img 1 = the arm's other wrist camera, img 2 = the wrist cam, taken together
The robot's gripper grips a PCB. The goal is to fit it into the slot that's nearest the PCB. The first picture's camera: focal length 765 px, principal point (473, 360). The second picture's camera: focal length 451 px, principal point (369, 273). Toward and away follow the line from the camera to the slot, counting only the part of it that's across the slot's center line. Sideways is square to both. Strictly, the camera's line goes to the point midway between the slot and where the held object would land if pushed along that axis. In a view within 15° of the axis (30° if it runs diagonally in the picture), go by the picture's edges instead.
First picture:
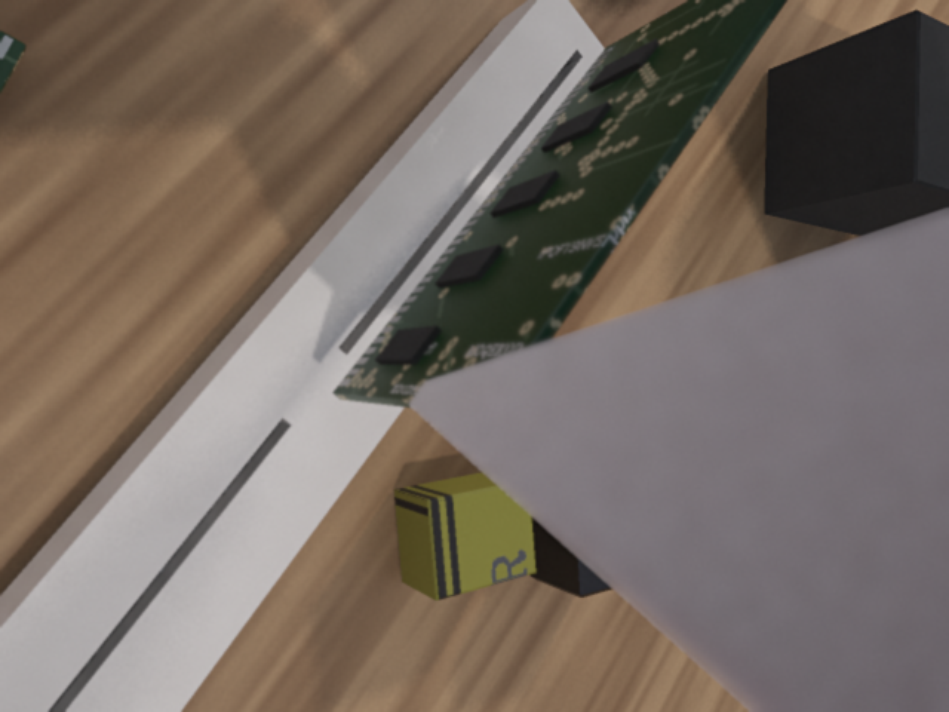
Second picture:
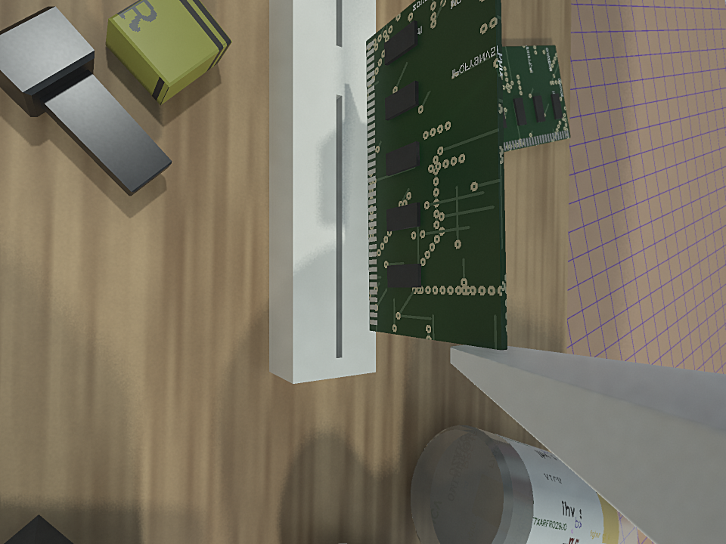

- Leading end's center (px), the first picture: (485, 206)
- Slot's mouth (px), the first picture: (472, 188)
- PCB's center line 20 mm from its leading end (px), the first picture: (558, 180)
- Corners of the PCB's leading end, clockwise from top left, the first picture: (600, 53), (605, 60), (347, 390), (338, 383)
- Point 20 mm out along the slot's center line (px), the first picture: (535, 162)
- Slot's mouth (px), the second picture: (339, 226)
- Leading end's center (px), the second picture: (369, 185)
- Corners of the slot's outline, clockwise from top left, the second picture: (336, 99), (342, 100), (342, 352), (336, 353)
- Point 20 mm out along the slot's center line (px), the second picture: (376, 219)
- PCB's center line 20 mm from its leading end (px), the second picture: (417, 169)
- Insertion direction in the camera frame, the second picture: [-0.54, 0.00, 0.84]
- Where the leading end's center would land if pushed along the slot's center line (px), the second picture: (341, 194)
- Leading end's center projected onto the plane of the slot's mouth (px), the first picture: (439, 222)
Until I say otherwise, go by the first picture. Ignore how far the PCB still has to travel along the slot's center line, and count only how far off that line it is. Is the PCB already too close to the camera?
Yes
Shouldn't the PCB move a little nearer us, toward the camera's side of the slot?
No
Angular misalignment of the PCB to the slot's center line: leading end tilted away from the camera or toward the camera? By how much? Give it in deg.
Away, 2°
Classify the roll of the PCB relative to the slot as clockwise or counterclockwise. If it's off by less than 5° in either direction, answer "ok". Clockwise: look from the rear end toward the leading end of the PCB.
ok
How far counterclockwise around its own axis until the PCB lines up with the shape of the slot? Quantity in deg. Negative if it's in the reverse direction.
0
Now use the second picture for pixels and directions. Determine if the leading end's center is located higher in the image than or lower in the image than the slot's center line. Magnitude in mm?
Higher, 9.2 mm
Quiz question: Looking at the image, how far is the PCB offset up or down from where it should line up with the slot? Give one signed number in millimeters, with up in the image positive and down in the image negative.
+9.2 mm
